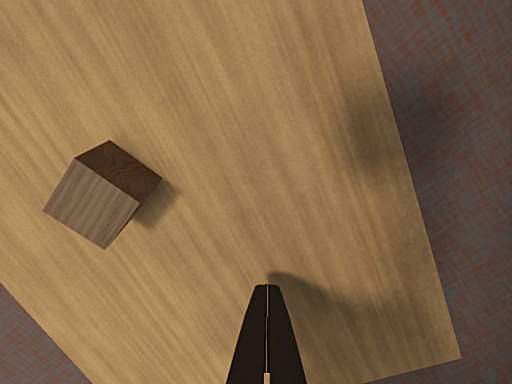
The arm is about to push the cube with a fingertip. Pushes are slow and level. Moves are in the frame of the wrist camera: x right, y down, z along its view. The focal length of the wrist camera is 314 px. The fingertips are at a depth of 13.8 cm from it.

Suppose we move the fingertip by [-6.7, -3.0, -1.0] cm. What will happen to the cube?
It slides, and turns clockwise by about 35° (seen from above).

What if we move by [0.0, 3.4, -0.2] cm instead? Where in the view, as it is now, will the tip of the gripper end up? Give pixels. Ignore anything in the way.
[267, 368]
